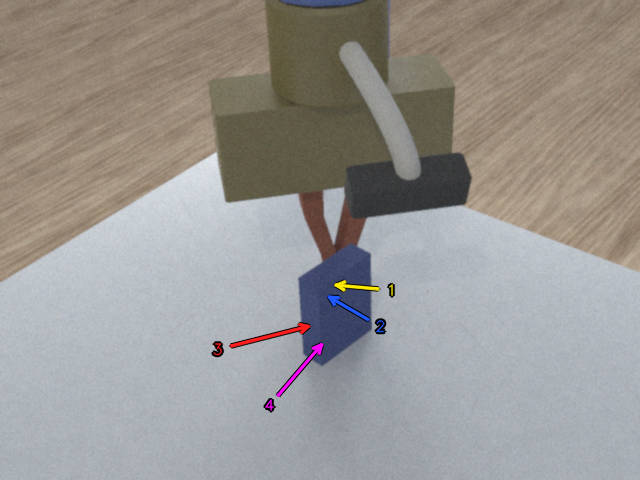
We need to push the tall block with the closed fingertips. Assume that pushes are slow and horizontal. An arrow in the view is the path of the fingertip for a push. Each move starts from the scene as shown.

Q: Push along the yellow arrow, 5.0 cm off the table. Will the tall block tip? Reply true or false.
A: true

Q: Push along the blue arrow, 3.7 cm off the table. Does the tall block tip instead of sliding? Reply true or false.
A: true
